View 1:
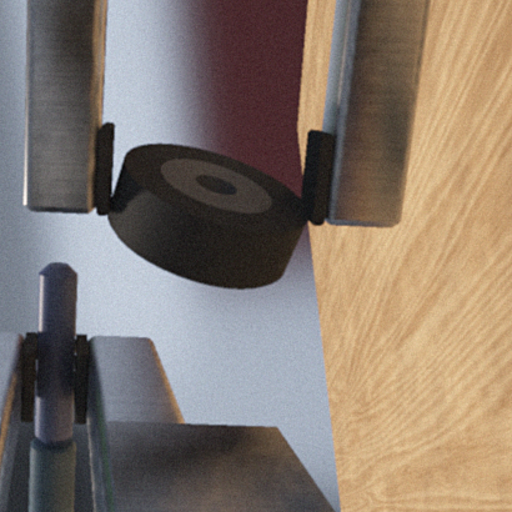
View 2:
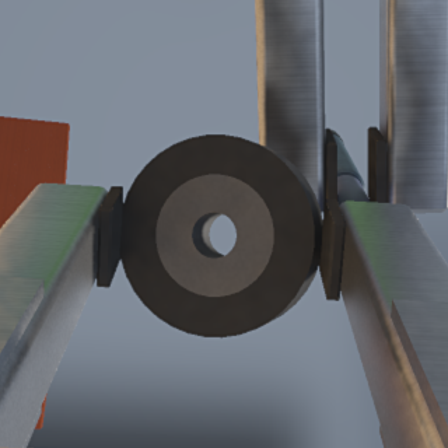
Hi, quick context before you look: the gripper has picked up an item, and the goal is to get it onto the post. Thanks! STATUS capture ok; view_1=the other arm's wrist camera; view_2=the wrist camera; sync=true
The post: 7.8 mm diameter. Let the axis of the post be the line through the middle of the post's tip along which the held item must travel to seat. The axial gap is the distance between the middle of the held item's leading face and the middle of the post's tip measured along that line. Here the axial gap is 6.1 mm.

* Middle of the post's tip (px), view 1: (58, 264)
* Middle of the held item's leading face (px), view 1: (195, 241)
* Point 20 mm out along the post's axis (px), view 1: (61, 162)
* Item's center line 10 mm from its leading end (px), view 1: (212, 194)
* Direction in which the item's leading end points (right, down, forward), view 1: [-0.25, 0.82, 0.52]
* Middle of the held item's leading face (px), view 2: (230, 234)
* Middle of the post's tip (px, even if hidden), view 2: (365, 236)
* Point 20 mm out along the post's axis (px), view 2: (380, 269)
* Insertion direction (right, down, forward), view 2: [0.00, -0.21, 0.98]
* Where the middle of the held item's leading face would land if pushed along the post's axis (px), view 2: (230, 225)
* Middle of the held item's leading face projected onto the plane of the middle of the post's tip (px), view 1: (192, 271)
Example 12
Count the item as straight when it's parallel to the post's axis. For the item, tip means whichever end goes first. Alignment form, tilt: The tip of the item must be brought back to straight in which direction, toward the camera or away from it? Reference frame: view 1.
The tip must be brought back 15° toward the camera.
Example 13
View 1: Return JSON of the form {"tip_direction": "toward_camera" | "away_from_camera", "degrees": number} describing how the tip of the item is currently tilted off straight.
{"tip_direction": "away_from_camera", "degrees": 15}
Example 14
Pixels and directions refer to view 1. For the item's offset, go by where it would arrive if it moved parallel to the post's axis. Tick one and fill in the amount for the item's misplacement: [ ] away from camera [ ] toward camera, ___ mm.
Toward camera, 1 mm
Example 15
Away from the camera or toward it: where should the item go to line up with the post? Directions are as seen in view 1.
Away from it
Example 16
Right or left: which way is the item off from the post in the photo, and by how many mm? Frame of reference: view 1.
Right, 26 mm
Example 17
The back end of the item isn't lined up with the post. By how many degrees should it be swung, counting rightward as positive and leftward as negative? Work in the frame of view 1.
-14°
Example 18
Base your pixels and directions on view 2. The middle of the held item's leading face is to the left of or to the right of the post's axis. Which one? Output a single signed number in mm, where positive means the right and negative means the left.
-25
